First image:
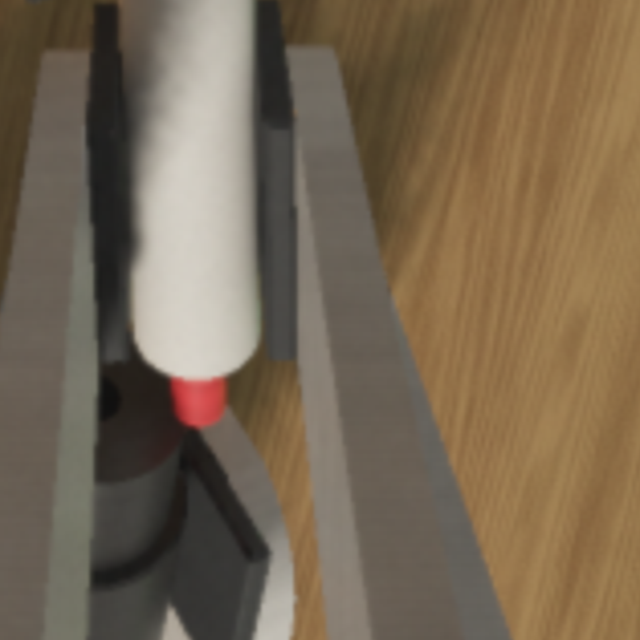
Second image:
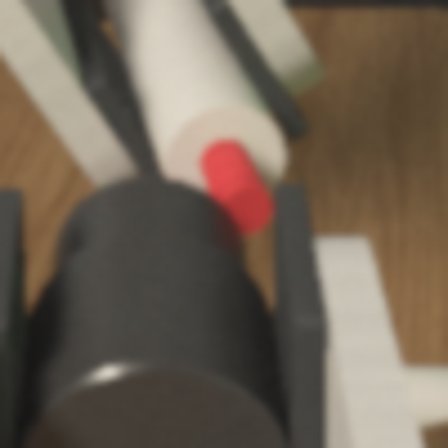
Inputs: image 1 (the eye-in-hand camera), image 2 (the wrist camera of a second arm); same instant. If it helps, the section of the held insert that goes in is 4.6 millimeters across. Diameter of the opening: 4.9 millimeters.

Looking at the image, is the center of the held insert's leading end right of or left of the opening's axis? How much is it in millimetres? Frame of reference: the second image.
8.2 mm right
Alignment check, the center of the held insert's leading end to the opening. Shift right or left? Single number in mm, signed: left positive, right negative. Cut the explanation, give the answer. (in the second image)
8.2
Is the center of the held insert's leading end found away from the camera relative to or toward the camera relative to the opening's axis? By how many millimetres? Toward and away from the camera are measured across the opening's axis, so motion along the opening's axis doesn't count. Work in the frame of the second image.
3.9 mm toward
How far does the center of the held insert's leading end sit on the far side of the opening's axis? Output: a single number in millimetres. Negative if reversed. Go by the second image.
-3.9
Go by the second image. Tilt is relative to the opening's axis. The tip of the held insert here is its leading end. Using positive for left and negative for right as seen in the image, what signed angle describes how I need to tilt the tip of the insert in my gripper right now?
9°
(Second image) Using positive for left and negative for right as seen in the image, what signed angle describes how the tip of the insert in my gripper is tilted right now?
-9°
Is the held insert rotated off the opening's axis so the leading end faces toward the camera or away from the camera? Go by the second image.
Toward
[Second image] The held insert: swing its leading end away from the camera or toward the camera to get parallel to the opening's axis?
Away
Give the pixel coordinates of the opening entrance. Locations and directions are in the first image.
(93, 397)
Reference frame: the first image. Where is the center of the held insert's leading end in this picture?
(199, 404)
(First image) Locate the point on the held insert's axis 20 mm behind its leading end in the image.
(193, 207)
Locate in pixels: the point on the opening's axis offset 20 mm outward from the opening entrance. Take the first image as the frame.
(126, 201)
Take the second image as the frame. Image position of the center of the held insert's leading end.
(246, 210)
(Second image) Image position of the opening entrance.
(150, 261)
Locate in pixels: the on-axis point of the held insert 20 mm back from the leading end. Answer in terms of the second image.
(198, 100)
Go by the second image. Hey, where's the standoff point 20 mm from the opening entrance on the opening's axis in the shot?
(147, 126)
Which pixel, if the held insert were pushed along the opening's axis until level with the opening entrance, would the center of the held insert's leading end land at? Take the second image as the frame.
(246, 214)
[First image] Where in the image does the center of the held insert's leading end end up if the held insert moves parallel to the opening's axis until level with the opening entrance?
(198, 409)
